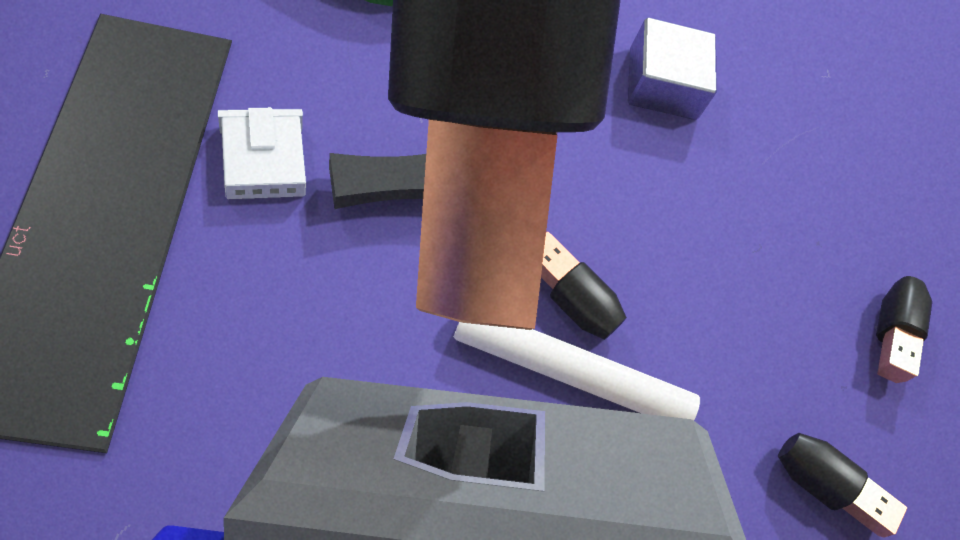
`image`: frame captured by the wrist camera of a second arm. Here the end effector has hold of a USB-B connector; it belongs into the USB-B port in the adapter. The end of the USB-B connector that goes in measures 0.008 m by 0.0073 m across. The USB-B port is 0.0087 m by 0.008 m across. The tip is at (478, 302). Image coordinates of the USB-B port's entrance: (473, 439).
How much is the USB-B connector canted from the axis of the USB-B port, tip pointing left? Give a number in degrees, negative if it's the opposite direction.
0.0
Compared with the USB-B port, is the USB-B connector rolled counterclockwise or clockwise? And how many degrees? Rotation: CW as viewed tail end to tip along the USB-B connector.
0.0°
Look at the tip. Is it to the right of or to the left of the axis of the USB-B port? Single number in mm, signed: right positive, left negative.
-0.5
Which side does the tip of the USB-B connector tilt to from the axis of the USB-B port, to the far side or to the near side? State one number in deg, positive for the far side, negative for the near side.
0.0
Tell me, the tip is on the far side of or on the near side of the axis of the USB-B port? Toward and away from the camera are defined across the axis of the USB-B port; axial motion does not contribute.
Far side
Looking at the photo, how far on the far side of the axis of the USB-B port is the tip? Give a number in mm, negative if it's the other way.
2.3
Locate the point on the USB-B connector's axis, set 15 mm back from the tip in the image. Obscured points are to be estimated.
(501, 62)
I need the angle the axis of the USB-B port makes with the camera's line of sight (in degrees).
60.0°
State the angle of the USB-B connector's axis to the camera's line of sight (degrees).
69.2°
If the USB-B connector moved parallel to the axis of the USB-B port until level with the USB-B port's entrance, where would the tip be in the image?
(467, 422)
